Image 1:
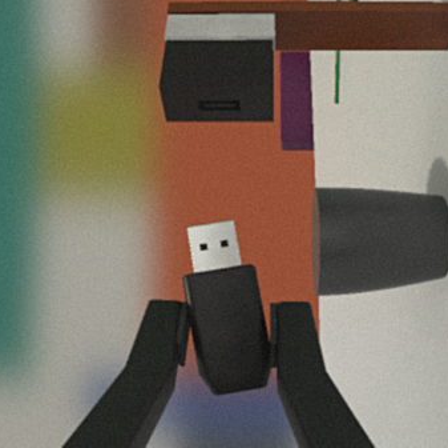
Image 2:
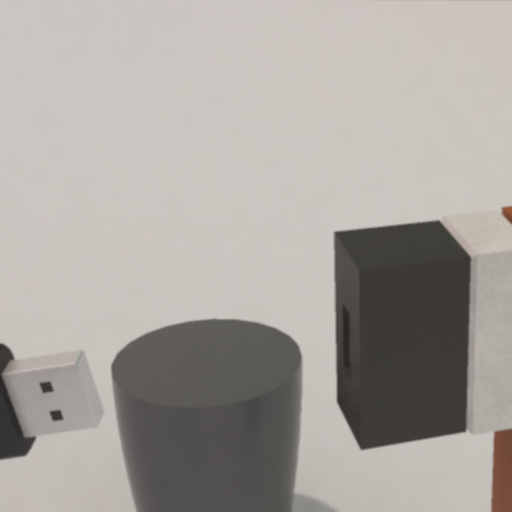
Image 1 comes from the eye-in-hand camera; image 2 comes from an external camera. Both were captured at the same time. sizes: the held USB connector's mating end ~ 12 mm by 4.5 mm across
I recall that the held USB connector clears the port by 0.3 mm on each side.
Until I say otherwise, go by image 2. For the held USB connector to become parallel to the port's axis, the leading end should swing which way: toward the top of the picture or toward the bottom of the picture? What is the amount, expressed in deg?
0°
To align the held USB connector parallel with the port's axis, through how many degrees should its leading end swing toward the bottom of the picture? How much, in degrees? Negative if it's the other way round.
0
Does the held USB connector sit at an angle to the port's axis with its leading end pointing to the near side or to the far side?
near side
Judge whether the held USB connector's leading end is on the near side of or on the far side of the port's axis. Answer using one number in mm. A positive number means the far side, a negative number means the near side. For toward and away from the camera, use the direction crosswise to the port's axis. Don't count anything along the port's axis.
-3.3
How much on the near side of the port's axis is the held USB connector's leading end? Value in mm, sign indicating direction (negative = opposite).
+3.3
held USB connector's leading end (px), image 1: [210, 224]
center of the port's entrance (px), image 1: [219, 105]
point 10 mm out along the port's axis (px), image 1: [217, 132]
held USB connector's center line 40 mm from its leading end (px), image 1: [238, 378]
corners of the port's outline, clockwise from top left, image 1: [197, 100], [239, 100], [240, 110], [199, 110]
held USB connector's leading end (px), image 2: [91, 388]
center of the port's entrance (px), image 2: [346, 341]
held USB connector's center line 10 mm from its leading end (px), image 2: [29, 397]
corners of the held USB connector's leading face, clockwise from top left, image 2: [84, 348], [105, 412], [98, 428], [76, 363]
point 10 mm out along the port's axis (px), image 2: [289, 350]
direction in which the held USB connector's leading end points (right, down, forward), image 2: [0.99, -0.15, -0.02]
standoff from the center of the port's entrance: 42.2 mm
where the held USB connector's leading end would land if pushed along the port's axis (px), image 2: [352, 350]
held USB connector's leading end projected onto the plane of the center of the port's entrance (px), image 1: [218, 97]
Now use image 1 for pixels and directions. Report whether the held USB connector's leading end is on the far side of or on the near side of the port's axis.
near side
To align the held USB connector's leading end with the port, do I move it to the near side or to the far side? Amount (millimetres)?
far side, 3.6 mm
